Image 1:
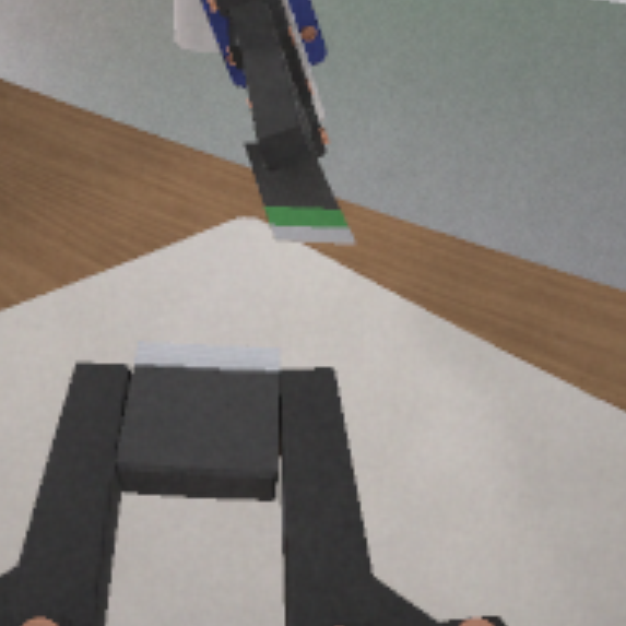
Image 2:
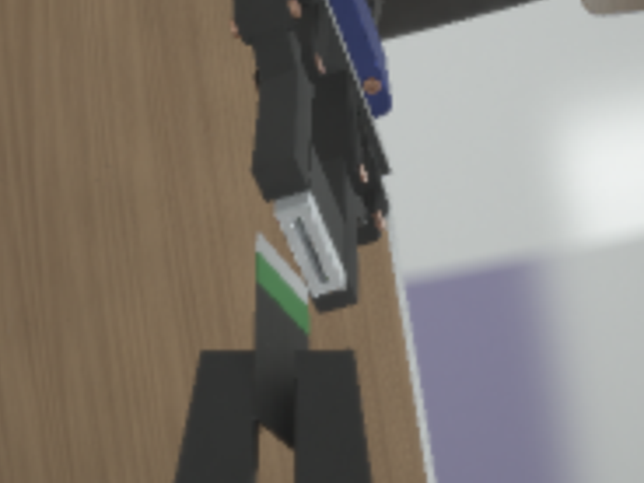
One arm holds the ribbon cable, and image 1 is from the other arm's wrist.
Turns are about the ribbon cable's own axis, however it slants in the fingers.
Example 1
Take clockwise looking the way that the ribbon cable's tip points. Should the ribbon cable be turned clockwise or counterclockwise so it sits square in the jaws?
Clockwise
